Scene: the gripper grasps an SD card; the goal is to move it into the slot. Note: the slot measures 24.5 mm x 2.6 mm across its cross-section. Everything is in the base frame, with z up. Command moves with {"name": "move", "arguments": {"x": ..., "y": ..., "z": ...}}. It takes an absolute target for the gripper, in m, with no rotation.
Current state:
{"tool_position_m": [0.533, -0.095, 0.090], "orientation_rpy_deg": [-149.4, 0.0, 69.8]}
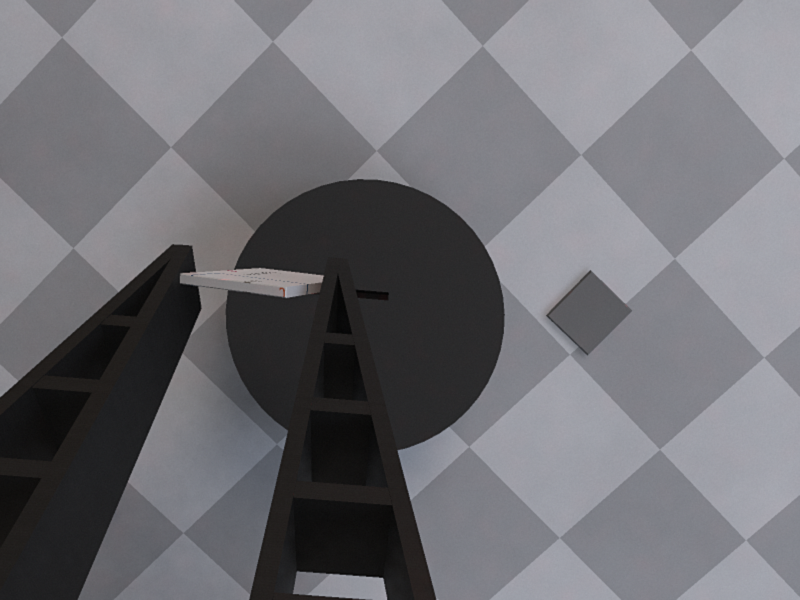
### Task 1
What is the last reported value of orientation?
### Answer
[-149.4, 0.0, 69.8]

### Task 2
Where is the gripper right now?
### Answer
[0.533, -0.095, 0.090]
